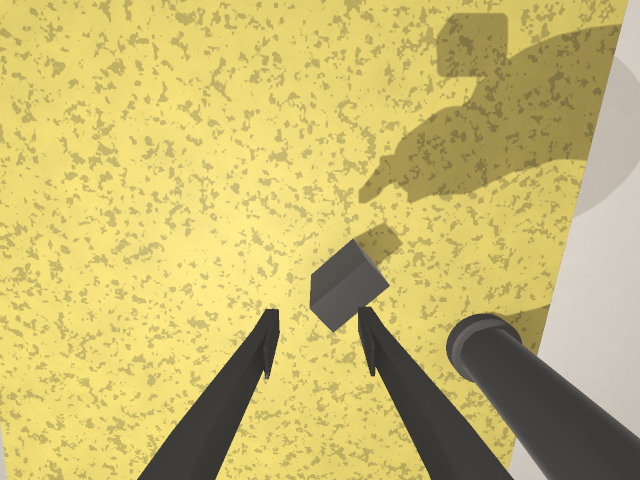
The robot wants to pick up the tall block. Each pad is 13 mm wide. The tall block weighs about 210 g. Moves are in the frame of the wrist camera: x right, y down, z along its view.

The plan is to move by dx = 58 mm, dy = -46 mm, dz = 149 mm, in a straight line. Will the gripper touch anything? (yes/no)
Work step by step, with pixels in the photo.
Path of the gripper's tip: [318, 320] to [378, 233]
Height above the table: 222 mm to 68 mm
Nothing is in the way.
Answer: no

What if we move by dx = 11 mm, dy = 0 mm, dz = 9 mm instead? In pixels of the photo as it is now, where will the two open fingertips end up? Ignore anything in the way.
[301, 315] and [375, 313]
